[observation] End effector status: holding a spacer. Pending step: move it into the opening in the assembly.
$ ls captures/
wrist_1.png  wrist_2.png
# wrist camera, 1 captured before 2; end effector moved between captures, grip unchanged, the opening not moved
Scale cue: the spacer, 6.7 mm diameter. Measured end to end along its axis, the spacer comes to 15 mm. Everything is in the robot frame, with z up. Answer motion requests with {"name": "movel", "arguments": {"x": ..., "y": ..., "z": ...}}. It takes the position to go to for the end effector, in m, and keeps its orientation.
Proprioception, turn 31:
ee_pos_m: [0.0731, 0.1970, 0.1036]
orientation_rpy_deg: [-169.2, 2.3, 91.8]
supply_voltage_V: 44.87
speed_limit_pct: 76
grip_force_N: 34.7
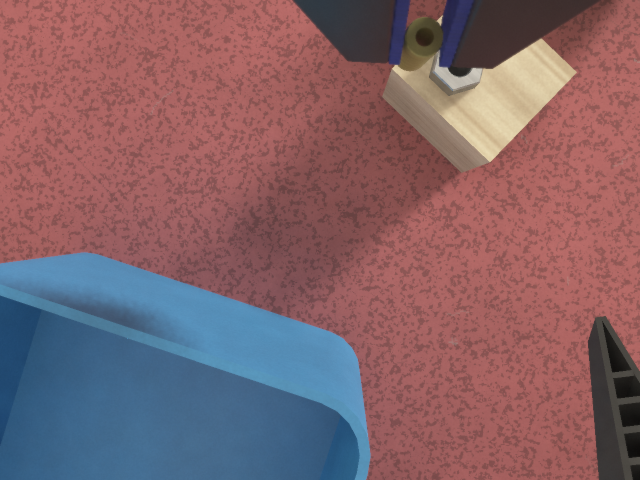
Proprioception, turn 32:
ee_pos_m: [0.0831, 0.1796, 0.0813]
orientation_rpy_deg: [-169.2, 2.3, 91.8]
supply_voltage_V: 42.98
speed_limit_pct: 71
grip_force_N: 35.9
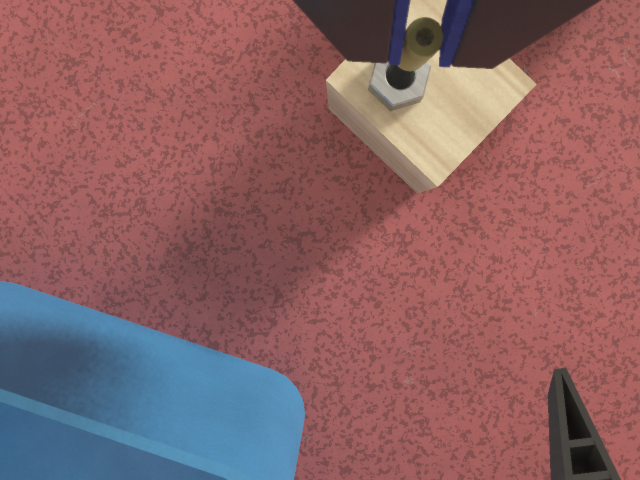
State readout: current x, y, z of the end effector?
[0.0831, 0.1796, 0.0813]
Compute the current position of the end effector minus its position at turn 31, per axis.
[0.0100, -0.0174, -0.0223]
